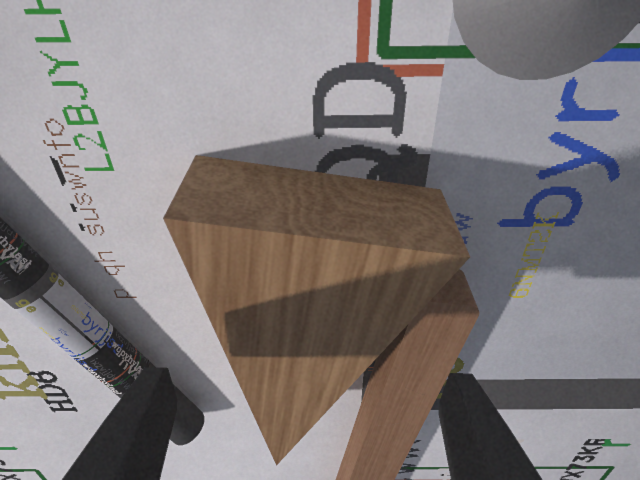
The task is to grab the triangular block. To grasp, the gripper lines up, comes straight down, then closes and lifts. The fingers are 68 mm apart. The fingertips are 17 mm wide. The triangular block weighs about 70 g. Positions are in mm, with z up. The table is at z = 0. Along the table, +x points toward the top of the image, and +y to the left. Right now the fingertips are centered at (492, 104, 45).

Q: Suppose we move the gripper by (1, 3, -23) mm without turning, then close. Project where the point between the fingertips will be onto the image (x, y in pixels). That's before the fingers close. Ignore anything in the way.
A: (299, 315)

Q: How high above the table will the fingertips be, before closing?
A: 21 mm

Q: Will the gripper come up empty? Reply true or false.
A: false

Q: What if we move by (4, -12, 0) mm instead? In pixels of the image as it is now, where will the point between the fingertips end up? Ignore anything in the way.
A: (358, 378)

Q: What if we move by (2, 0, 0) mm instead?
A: (308, 382)
